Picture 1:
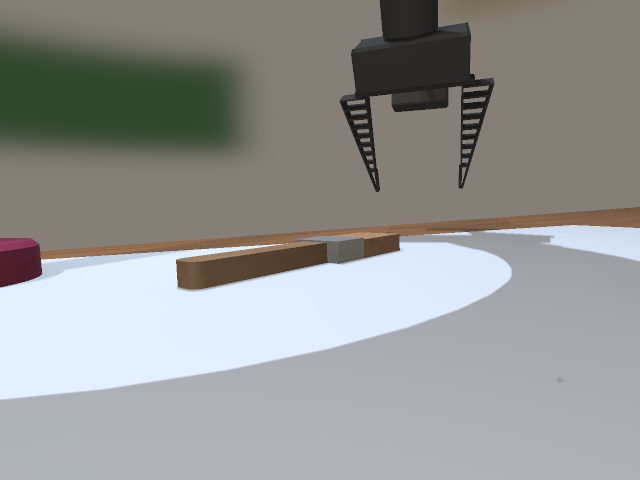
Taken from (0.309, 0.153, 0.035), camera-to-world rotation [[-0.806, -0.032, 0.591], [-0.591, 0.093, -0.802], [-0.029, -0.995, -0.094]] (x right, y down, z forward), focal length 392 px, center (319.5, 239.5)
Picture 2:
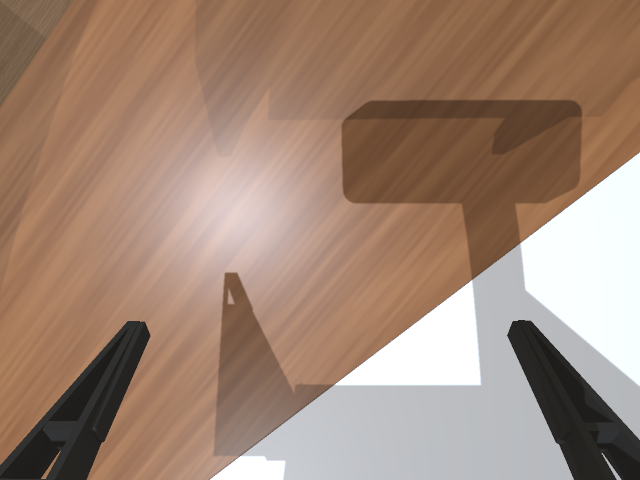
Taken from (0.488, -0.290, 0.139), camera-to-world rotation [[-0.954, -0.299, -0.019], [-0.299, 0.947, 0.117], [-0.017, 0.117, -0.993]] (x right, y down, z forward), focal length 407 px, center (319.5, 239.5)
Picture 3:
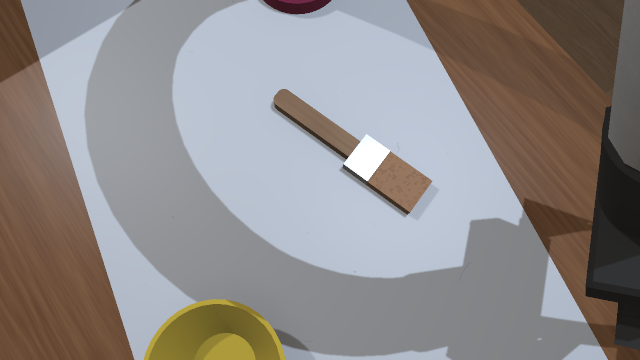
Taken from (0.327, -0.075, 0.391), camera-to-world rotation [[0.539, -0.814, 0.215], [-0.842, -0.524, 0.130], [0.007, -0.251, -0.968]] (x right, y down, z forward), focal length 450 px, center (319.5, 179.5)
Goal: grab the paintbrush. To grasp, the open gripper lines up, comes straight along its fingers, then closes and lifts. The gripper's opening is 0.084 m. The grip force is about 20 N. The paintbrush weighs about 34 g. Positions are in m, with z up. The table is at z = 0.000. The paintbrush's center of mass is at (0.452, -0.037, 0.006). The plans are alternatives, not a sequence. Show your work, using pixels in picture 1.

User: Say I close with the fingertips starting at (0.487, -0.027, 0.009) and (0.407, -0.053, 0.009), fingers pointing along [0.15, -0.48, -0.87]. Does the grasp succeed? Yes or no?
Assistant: Open fingertips: (263, 246) and (395, 247)
Their height above the table: 0.009 m
Way in: clear.
The fingers overlap it by 0.006 m from their tips.
Width at the pads: 0.030 m
Once gripped, the pads press on it about 25° from head-on.
Weight: about 34 g
Center of mass: (317, 251)
The pads can hold that.
Answer: Yes

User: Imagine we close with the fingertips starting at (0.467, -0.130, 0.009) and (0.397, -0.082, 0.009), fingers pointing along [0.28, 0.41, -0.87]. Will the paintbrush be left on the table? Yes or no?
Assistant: Open fingertips: (369, 233) and (430, 242)
Their height above the table: 0.009 m
Way in: clear.
The fingers overlap it by 0.003 m from their tips.
They meet a corner or a slope.
That's too steep for friction to hold.
Answer: Yes

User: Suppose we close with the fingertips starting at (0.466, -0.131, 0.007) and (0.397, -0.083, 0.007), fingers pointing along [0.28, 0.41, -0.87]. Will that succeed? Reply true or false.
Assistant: Open fingertips: (370, 236) and (431, 245)
Their height above the table: 0.007 m
Way in: clear.
The fingers overlap it by 0.004 m from their tips.
They only catch its edge, so the first finger pushes it aside.
Answer: false
